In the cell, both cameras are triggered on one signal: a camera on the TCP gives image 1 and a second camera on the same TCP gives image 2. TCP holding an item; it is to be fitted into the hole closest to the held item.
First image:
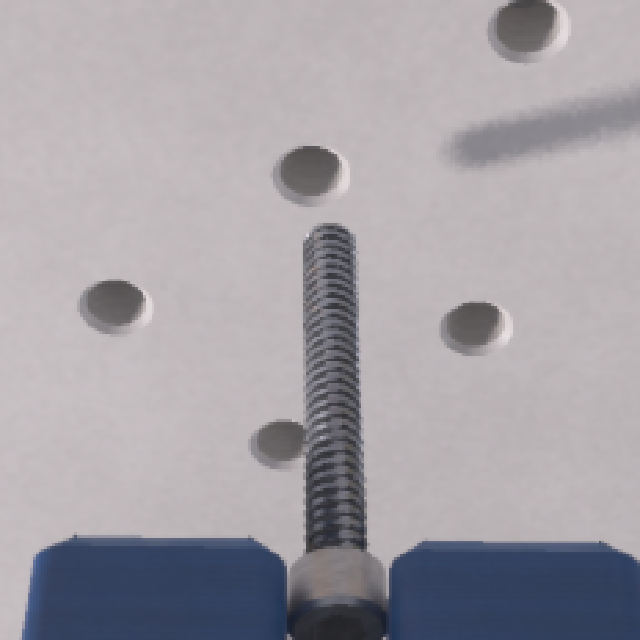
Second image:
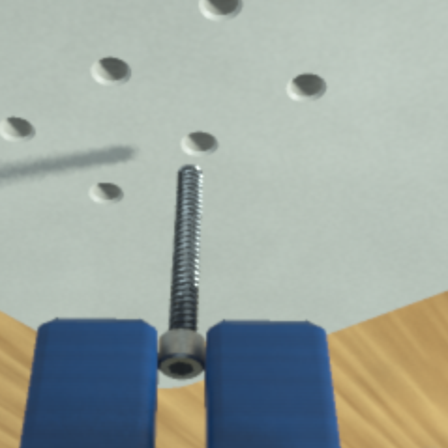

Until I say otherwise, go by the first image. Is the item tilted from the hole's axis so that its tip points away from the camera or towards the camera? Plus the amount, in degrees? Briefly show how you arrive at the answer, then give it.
If it were straight, the item would be seen about 40° from end-on
It's seen about 43° from end-on
Its tail end leans 43 - 40 = 3° away from the camera, so its tip points towards the camera
So: Towards, 3 degrees
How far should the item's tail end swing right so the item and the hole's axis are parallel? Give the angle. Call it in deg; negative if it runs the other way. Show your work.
Tip at (329, 240)
20 mm back along its center line: (336, 527)
If it were straight, that would be at (331, 511)
The difference has a component of 4.7 px right
At about 21.1 px/mm, that's 4.7 / 21.1 = 0.2 mm
Its tail end leans asin(0.2 / 20) = 1° that way, so its tip points left
So: -1
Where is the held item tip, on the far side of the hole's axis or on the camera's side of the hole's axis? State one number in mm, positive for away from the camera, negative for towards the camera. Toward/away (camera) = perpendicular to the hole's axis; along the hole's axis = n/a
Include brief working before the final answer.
The first image: tip at (329, 240), hole at (311, 175)
The second image: tip at (190, 171), hole at (199, 144)
Let g be the gap along the axis, d the offset away from the first image's camera, and s the offset to the right in the first image
s ≈ 1.0 mm
In the first image it looks 3.6 mm out along the axis: 0.61 g + 0.79 d - 0.01 s = 3.6
In the second image it looks 3.2 mm out along the axis: 0.75 g - 0.66 d = 3.2
Solving: g = 4.9 mm, d = 0.8 mm
So: 0.8
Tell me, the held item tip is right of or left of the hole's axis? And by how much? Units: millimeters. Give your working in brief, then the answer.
Tip at (329, 240), hole at (311, 175)
Gap along the axis ≈ 4.9 mm
Pushed straight in, it lands at (329, 185)
Its miss has a component of 17.6 px right
Scale that way ≈ 17.43 px/mm
Offset = 17.6 / 17.43 = 1.0 mm
So: Right, 1.0 mm
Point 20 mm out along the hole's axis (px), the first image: (310, 426)
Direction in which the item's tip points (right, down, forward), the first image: [-0.02, -0.64, 0.77]
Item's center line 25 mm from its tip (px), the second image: (181, 360)
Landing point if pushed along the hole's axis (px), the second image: (191, 140)
